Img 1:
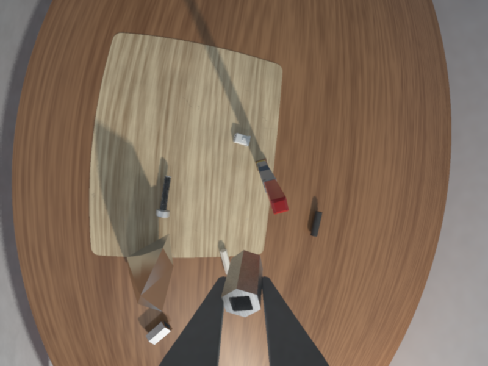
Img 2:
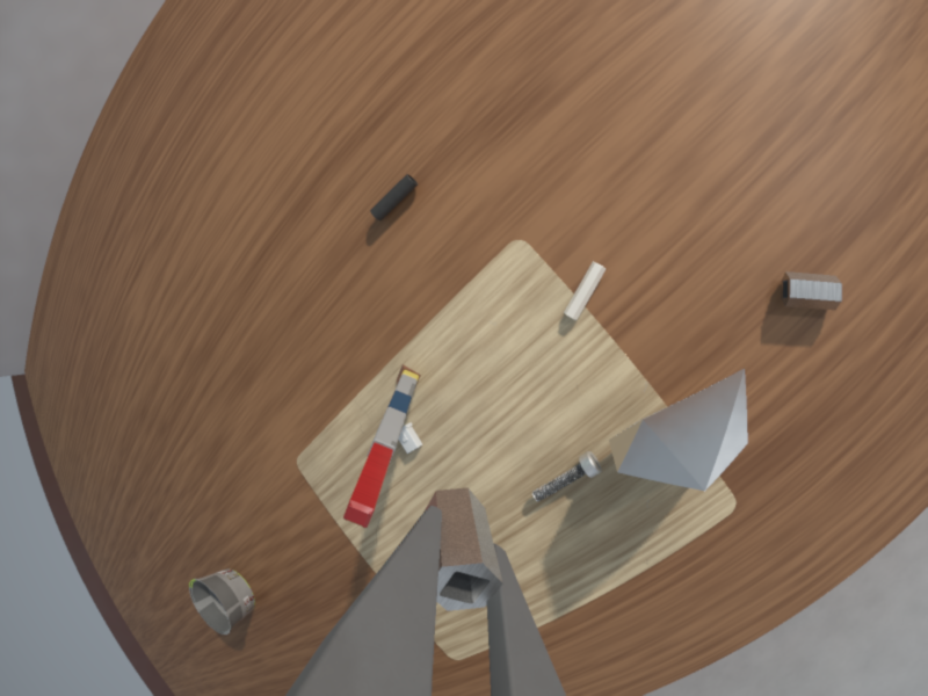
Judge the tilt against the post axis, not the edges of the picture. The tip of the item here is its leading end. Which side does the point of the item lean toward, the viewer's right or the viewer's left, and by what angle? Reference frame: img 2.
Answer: The viewer's left, 6°

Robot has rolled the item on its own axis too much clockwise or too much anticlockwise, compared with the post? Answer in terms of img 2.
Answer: clockwise

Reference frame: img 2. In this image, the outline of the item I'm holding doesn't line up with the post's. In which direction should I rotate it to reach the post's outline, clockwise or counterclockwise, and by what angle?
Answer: Counterclockwise, 3°.

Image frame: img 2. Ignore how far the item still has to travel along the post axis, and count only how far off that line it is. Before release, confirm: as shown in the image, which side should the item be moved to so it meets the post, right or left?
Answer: Left

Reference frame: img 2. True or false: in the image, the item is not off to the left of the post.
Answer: True

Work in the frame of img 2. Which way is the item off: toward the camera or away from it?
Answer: Toward the camera, 20.2 mm.
